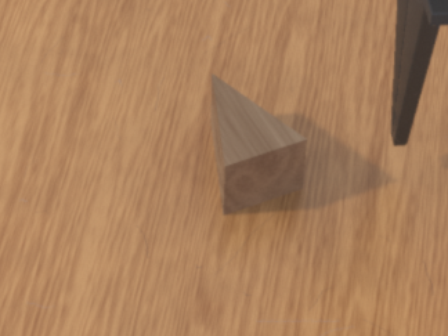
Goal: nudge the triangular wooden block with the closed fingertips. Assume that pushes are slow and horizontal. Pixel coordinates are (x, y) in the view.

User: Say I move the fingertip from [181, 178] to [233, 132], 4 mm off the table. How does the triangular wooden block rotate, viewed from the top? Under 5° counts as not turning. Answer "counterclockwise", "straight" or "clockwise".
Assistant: clockwise
